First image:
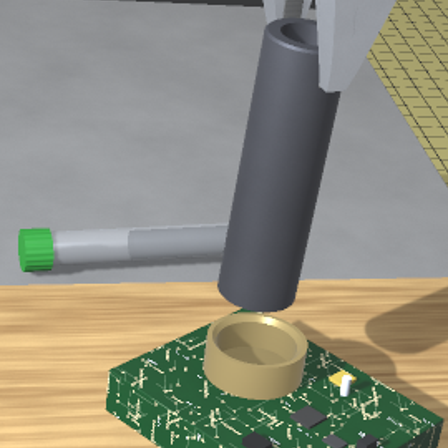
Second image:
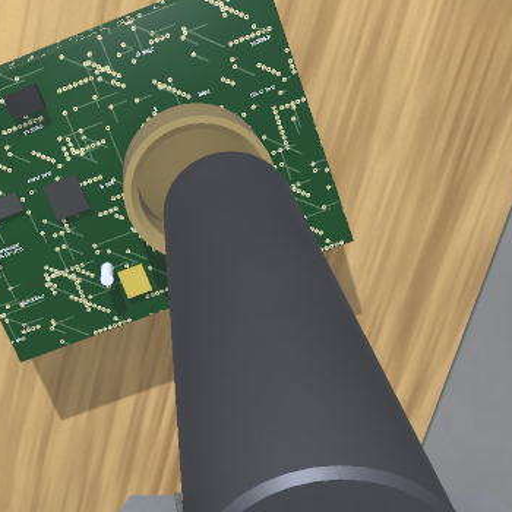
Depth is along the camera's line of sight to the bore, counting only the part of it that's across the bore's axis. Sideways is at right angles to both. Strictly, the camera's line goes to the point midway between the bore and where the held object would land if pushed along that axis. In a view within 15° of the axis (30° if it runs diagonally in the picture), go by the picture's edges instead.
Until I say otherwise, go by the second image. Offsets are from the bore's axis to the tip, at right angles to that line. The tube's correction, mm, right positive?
-4.6 mm

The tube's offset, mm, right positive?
4.6 mm

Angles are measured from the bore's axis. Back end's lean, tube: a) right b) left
b

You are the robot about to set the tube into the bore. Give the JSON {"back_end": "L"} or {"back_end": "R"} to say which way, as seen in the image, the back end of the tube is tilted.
{"back_end": "L"}

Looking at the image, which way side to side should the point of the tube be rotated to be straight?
Left
